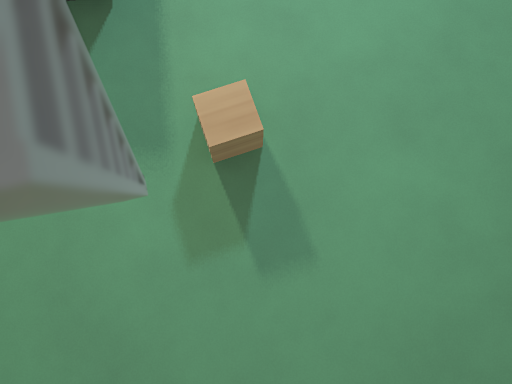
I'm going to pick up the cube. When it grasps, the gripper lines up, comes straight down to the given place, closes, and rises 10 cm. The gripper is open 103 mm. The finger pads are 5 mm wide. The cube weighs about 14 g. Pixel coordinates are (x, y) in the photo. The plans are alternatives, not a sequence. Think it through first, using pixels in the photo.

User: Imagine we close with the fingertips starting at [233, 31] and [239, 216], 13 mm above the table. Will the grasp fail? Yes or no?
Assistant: Way in: clear.
The fingers overlap it by 15 mm from their tips.
Width at the pads: 30 mm
Once gripped, the pads press on it about 15° from head-on.
Weight: about 14 g
Center of mass: [228, 122], 4 mm horizontally from the middle of where it's gripped
The pads can hold that.
Answer: No

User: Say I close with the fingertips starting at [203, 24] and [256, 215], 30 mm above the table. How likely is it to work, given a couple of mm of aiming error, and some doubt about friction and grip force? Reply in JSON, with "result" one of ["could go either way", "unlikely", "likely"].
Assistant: Way in: clear.
Between the pads: nothing. They close 2 mm short of it.
Answer: {"result": "unlikely"}
